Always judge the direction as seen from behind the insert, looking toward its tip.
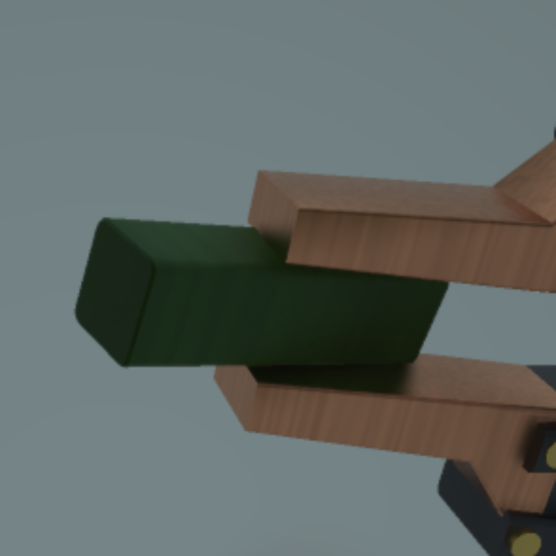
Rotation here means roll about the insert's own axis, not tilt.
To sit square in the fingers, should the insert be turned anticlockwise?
no
